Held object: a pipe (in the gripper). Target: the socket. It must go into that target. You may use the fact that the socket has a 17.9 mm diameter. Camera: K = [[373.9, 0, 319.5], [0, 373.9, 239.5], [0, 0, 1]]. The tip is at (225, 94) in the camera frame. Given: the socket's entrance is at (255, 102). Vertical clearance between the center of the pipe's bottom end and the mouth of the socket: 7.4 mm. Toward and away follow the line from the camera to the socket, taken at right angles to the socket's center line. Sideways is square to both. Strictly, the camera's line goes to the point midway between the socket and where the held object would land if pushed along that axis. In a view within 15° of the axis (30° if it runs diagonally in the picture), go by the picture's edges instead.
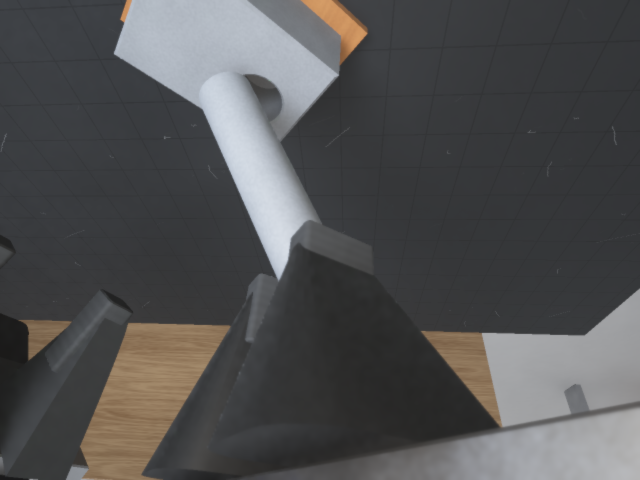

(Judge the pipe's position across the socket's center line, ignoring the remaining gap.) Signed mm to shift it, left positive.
-9.4 mm

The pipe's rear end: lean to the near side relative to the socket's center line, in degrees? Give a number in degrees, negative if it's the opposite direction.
-2.1

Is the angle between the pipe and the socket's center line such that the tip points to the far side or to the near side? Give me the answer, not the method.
near side

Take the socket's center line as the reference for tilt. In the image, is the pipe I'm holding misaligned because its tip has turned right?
No

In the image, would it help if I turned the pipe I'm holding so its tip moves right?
Yes

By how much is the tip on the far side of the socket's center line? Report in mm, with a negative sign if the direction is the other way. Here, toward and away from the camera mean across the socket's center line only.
-3.2
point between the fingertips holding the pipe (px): (305, 267)
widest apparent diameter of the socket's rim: 56 px
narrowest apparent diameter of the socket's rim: 46 px
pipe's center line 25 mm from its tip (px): (255, 156)
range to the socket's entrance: 13.5 cm
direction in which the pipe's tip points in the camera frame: [-0.43, -0.84, 0.33]
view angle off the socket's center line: 33.9°
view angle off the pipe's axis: 46.0°
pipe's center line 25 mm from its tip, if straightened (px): (205, 145)
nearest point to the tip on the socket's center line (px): (251, 114)
